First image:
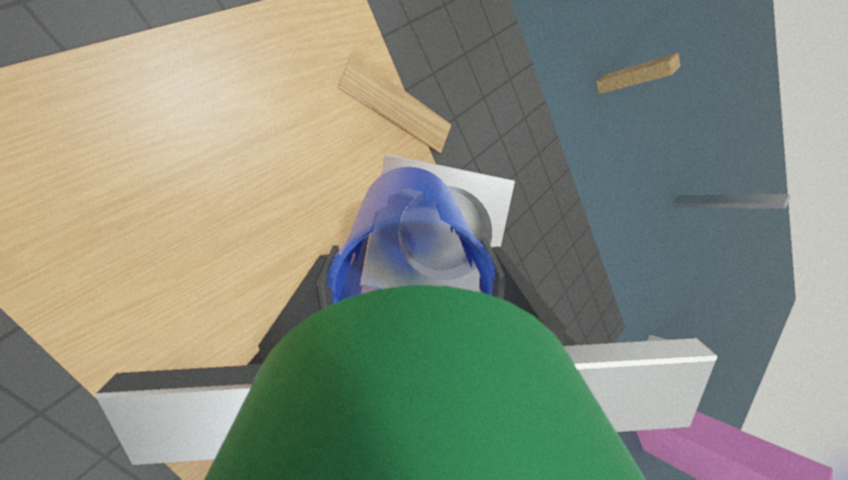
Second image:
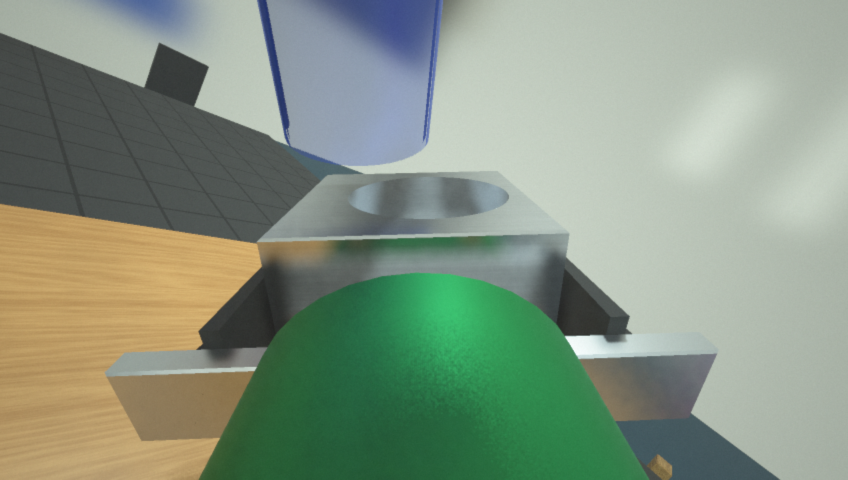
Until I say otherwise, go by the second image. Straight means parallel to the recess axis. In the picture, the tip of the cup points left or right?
left
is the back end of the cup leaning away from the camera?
no
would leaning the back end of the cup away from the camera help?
yes
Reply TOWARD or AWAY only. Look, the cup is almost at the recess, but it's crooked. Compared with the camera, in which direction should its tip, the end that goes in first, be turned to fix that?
TOWARD
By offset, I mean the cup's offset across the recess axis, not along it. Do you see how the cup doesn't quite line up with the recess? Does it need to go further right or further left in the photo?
It needs to go further right.
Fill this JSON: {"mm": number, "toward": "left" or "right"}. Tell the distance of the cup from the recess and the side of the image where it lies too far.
{"mm": 21.2, "toward": "left"}
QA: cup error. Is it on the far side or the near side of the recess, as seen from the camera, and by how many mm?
Far side, 8.3 mm
